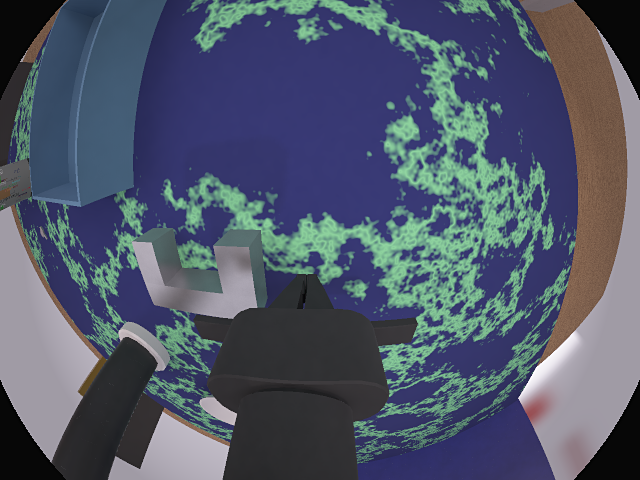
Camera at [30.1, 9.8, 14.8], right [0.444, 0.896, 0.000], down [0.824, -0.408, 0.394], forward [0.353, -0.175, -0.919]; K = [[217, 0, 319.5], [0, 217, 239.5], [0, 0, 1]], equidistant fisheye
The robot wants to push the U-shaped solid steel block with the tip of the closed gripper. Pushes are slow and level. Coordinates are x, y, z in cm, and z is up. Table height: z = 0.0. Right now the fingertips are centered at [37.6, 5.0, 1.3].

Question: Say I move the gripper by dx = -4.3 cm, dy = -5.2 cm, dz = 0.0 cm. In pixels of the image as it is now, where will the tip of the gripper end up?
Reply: [221, 259]

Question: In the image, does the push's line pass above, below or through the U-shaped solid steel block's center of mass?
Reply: Above it

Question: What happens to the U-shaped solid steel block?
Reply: It slides, and turns counterclockwise by about 10° (seen from above).

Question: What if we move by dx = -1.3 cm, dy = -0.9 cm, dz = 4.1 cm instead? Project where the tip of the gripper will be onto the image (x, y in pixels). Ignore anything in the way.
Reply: [279, 305]

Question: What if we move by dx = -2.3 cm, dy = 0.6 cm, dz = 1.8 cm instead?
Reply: [296, 262]

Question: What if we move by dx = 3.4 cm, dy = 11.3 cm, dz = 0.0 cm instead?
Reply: [453, 252]
